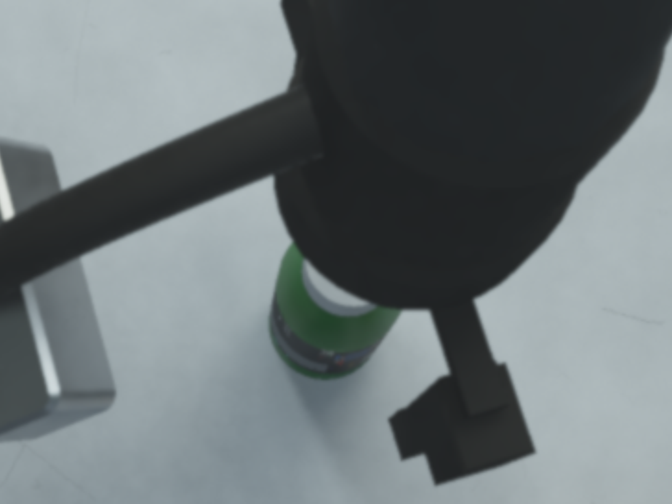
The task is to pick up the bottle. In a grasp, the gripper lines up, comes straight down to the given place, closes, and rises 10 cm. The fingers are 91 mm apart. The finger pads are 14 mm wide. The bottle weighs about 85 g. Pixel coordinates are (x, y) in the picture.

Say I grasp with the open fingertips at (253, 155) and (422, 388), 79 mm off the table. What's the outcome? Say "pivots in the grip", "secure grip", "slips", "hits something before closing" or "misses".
secure grip
